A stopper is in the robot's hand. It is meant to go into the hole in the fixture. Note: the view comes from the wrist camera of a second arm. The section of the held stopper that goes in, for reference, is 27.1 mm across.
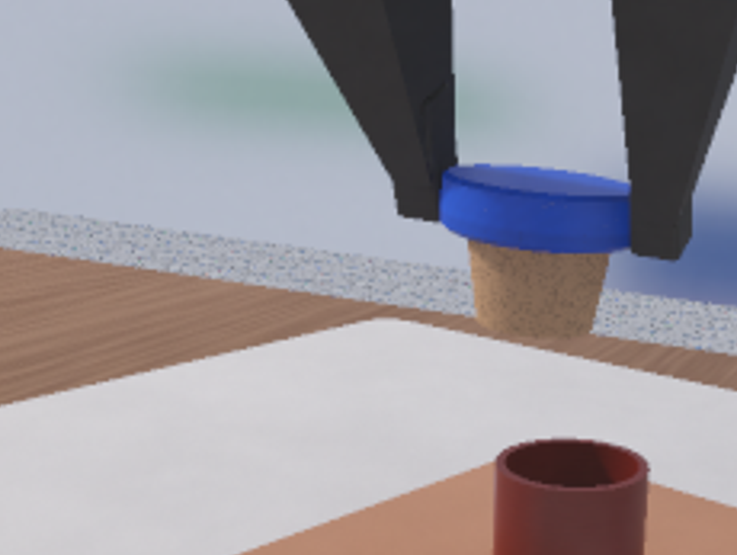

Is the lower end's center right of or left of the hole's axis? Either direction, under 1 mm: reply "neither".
left
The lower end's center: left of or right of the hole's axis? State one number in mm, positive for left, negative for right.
8.6
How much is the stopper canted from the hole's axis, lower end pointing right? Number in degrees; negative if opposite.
-1.9
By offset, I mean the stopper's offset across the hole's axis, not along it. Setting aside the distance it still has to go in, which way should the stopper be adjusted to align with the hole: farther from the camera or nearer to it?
Nearer
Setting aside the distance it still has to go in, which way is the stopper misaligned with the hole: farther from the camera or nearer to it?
Farther
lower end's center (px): (534, 323)
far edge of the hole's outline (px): (572, 441)
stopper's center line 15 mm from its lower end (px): (539, 248)
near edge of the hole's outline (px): (573, 487)
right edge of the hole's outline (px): (639, 465)
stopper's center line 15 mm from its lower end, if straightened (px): (537, 247)
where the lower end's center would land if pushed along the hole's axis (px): (530, 452)
